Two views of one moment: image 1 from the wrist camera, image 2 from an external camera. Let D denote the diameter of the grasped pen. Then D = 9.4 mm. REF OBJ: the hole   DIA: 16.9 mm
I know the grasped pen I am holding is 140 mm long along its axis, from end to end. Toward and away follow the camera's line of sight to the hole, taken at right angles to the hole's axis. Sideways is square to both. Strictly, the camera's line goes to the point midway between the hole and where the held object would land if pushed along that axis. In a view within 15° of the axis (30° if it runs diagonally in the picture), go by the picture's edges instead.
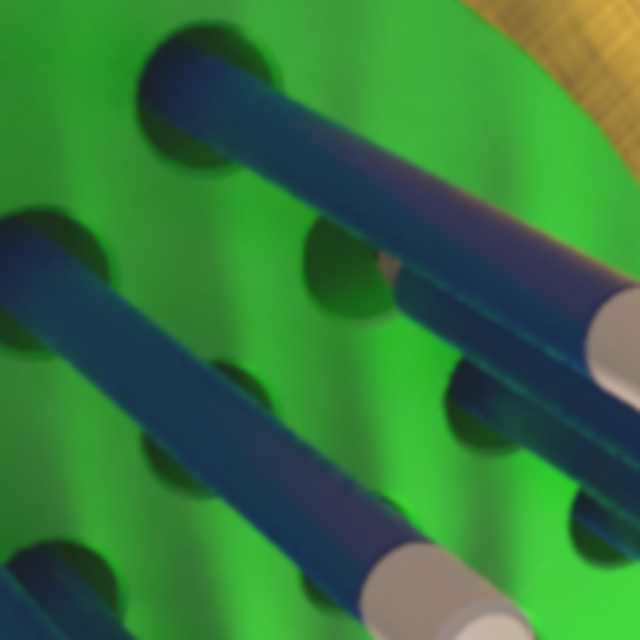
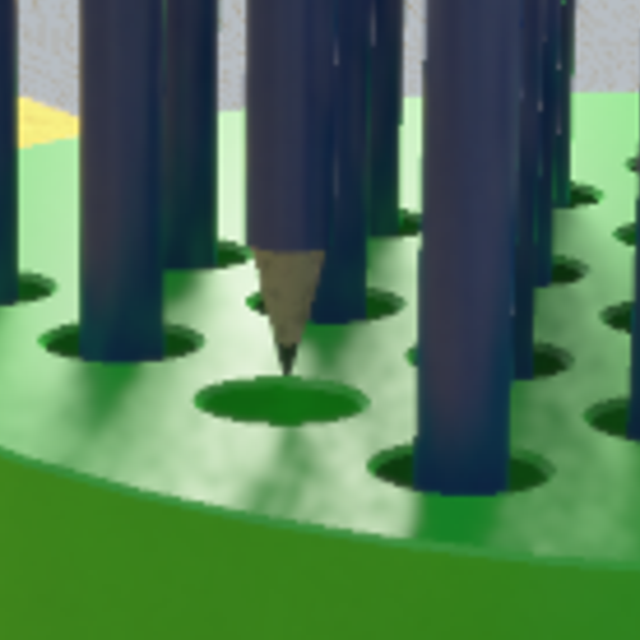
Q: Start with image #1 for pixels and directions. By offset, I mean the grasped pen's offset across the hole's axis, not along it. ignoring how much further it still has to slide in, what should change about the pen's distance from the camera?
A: make it farther

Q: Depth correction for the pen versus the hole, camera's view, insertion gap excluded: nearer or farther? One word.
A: farther

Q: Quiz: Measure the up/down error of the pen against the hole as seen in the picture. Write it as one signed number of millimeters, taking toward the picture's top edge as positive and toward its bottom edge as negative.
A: +1.0 mm

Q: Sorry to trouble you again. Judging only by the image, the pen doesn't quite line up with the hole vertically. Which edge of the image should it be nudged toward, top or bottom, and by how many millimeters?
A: Bottom, 1.0 mm

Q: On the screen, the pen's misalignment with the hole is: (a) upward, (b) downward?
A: (a) upward
